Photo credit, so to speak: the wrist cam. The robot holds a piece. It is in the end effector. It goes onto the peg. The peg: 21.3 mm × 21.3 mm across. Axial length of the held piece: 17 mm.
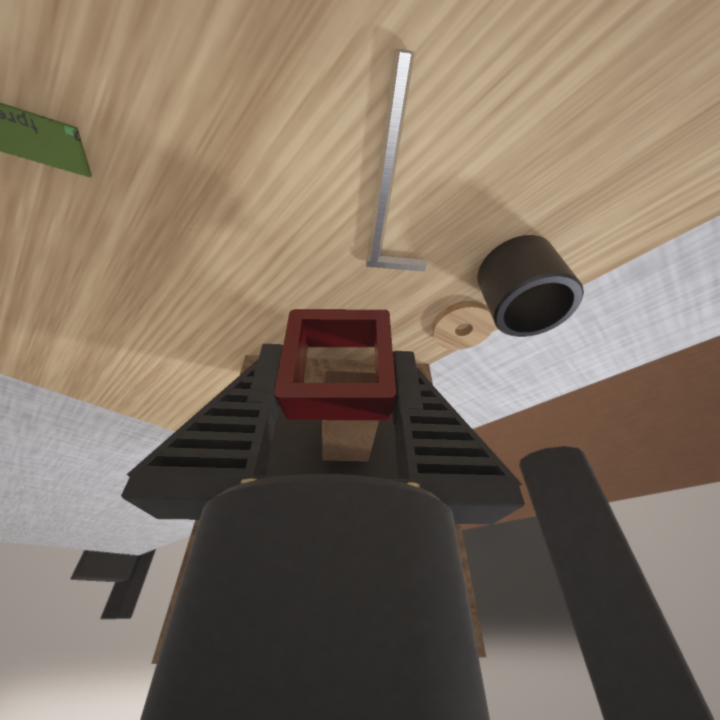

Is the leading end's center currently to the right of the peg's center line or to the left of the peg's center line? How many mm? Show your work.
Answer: Leading end at (340, 375), peg at (351, 393)
Gap along the axis ≈ 5.3 mm
Pushed straight on, it lands at (339, 383)
Its miss has a component of 12.5 px to the left
Scale that way ≈ 2.53 px/mm
Offset = 12.5 / 2.53 = 4.9 mm
Answer: 4.9 mm left
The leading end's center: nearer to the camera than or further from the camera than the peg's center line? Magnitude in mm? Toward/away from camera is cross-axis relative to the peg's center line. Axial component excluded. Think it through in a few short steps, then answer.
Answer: Leading end at (340, 375), peg at (351, 393)
Gap along the axis ≈ 5.3 mm
Pushed straight on, it lands at (339, 383)
Its miss has a component of 9.2 px further from the camera
Scale that way ≈ 2.08 px/mm
Offset = 9.2 / 2.08 = 4.4 mm
Answer: 4.4 mm further
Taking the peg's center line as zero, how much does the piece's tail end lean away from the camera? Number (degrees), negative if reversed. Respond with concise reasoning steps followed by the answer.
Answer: Leading end at (340, 375)
10 mm back along its center line: (338, 360)
If it were straight, that would be at (341, 358)
The difference has a component of 1.7 px nearer to the camera
At about 2.12 px/mm, that's 1.7 / 2.12 = 0.8 mm
Its tail end leans asin(0.8 / 10) = 5° that way, so its leading end points further from the camera
Answer: -5
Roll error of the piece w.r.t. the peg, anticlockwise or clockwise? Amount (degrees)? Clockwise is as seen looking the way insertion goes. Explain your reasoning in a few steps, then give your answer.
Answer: Across its leading end, its midline runs from (291, 375) to (388, 375)
Matched to the peg, that would run from (291, 375) to (388, 375)
So it's rolled about 0°
Answer: 0°
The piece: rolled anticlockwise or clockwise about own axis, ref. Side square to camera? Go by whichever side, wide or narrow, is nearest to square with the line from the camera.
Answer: Clockwise
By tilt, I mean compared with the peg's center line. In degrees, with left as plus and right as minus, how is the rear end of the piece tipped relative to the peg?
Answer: +4°
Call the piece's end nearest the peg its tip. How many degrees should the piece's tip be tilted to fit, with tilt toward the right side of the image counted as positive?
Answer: -4°
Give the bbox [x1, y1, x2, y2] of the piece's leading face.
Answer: [284, 337, 391, 420]
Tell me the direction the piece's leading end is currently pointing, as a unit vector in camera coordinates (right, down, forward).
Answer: [0.00, 0.58, 0.81]
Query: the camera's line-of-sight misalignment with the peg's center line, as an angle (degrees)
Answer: 34
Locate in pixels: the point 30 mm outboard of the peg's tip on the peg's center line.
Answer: (357, 340)
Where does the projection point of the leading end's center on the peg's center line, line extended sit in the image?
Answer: (352, 385)
